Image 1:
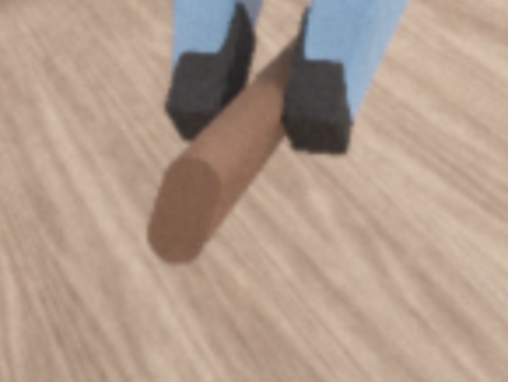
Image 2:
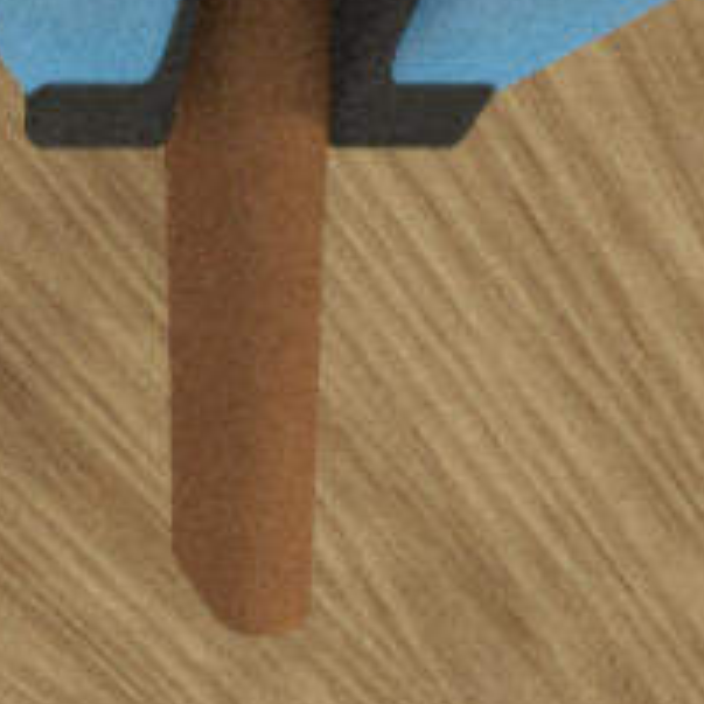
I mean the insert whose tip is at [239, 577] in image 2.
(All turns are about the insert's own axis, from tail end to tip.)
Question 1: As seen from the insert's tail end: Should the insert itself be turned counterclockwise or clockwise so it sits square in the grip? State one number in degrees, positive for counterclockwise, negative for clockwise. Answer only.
-18
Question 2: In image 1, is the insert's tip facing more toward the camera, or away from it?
Toward
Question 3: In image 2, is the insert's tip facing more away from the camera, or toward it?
Away
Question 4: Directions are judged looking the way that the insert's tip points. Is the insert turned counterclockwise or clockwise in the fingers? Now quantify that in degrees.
Counterclockwise, 18°
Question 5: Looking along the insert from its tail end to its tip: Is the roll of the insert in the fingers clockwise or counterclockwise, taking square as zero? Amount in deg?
Counterclockwise, 18°
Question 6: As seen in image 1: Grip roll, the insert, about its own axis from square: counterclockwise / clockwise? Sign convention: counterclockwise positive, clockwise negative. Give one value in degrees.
-18
